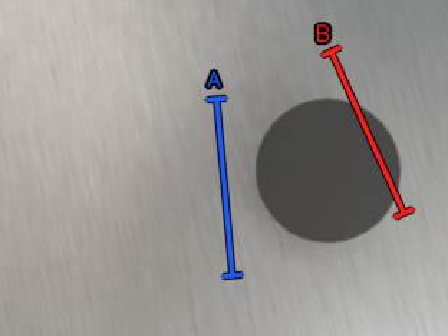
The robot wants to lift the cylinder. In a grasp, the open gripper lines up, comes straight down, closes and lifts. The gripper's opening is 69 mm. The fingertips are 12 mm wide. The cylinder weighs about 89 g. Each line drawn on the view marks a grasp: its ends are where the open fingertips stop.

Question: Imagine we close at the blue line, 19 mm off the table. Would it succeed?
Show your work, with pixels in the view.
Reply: Open fingertips: (216, 99) and (232, 275)
Way in: clear.
Between the pads: nothing. They close 8 mm to the side of it.
Answer: No
